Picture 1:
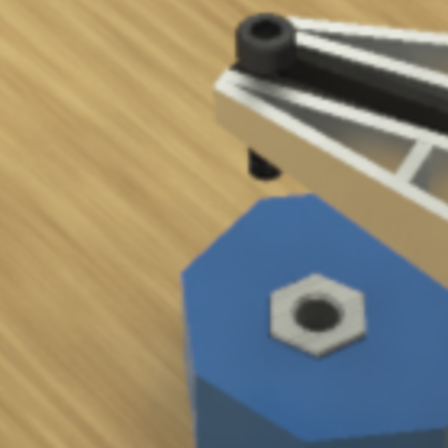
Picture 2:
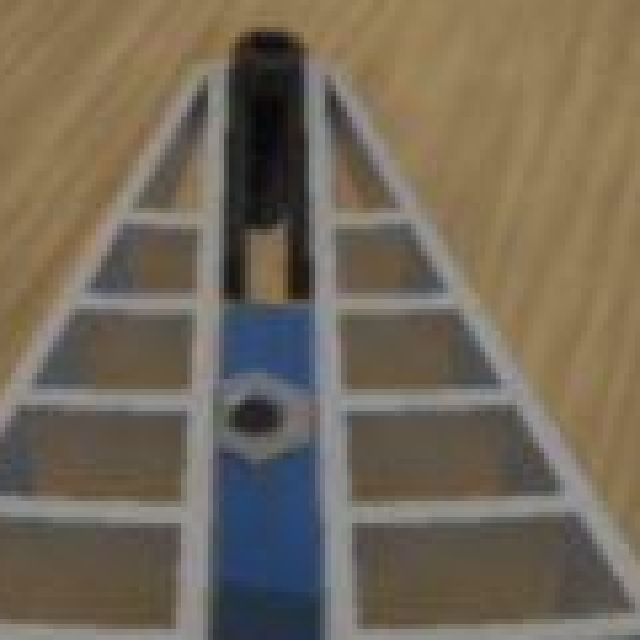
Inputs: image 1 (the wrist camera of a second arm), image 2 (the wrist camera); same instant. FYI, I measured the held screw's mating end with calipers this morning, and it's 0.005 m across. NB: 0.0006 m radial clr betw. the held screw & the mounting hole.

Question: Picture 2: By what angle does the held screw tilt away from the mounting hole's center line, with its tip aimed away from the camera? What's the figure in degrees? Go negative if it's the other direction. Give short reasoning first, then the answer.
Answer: Tip at (261, 218)
20 mm back along its center line: (267, 76)
If it were straight, that would be at (264, 77)
The difference has a component of 1.3 px away from the camera
At about 5.41 px/mm, that's 1.3 / 5.41 = 0.2 mm
Its upper end leans asin(0.2 / 20) = 1° that way, so its tip points toward the camera
Answer: -1
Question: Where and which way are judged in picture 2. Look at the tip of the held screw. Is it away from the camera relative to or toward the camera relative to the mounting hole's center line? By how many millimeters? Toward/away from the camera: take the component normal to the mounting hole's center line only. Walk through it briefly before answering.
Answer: Picture 2: tip at (261, 218), mounting hole at (254, 413)
Picture 1: tip at (265, 169), mounting hole at (317, 312)
Let g be the gap along the axis, d the offset away from picture 2's camera, and s the offset to the right in picture 2
s ≈ 0.3 mm
In picture 2 it looks 22.3 mm out along the axis: 0.67 g + 0.74 d = 22.3
In picture 1 it looks -7.6 mm across the axis (right is positive): -0.9 d + 0.43 s = -7.6
Solving: g = 23.8 mm, d = 8.6 mm
Answer: 8.6 mm away
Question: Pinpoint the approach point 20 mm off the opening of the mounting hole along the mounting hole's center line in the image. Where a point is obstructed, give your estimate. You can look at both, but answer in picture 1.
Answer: (321, 213)
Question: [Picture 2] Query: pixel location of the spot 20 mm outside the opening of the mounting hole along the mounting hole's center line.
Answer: (257, 294)
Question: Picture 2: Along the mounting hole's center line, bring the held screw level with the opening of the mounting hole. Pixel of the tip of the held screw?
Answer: (258, 362)
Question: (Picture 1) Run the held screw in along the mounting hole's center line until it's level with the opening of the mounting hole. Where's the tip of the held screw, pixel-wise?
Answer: (264, 289)
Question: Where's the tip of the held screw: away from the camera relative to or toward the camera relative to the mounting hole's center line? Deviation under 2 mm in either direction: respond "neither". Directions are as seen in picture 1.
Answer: away
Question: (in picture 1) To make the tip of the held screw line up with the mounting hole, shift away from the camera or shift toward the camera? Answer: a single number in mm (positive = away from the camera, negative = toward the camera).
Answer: -4.1
